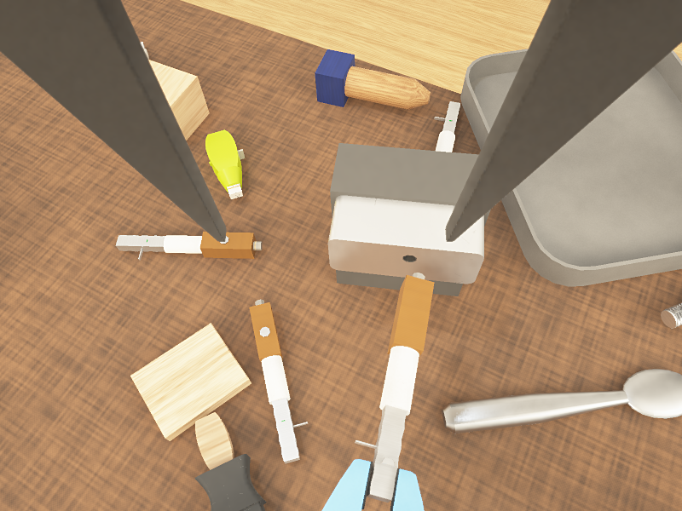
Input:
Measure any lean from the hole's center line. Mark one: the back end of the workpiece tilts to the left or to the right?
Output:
left
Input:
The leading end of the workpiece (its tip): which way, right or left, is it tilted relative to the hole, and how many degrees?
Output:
Right, 5°
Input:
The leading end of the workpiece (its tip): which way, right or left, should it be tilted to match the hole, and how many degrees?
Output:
Left, 5°
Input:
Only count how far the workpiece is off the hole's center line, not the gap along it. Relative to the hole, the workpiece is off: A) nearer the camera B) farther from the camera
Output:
A
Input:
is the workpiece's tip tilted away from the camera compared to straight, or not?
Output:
yes
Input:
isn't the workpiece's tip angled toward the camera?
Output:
no
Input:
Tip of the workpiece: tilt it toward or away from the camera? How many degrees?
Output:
Toward, 5°
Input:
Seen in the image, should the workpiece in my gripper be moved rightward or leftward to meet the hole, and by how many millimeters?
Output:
Leftward, 5 mm
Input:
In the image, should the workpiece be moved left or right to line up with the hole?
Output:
Left
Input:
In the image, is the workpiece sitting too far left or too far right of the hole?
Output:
Right
